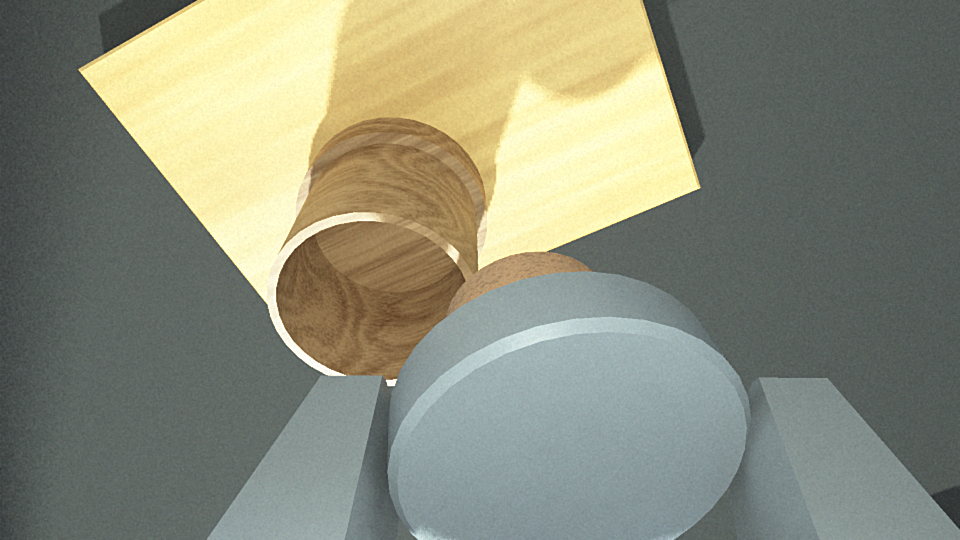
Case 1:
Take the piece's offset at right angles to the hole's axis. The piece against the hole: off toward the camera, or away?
toward the camera
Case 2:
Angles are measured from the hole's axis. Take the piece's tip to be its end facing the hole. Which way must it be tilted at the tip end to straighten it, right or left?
right
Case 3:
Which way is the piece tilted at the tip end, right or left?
Left
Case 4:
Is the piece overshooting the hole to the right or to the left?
right
